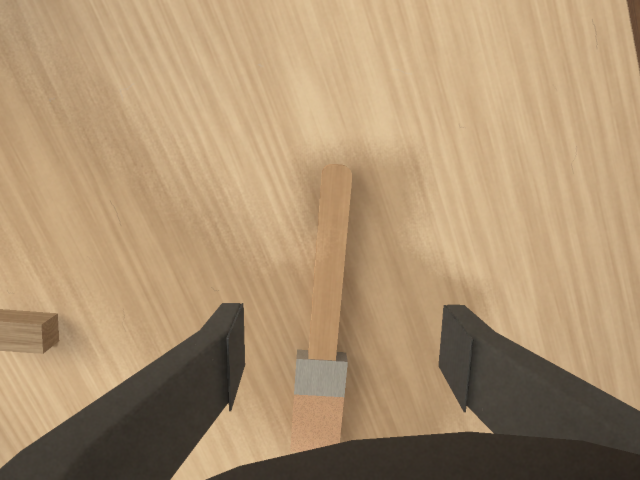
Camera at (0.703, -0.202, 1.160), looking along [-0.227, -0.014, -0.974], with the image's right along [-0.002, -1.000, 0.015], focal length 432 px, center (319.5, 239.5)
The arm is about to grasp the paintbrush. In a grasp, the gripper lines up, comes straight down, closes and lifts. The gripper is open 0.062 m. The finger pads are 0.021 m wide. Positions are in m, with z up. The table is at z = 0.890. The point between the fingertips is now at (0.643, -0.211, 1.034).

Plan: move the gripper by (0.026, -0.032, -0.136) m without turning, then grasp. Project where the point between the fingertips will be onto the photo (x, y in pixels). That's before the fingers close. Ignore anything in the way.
(381, 196)

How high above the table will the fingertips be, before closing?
0.008 m

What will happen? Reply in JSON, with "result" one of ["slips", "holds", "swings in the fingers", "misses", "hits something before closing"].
{"result": "hits something before closing"}

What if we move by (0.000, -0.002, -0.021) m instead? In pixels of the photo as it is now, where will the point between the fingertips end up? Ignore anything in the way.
(344, 309)

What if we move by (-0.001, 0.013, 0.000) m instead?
(300, 337)

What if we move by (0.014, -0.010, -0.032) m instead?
(364, 264)

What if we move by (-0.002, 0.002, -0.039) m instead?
(332, 297)

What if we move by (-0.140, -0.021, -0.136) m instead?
(357, 435)

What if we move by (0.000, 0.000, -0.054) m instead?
(334, 281)

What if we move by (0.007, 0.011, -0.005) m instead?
(309, 308)
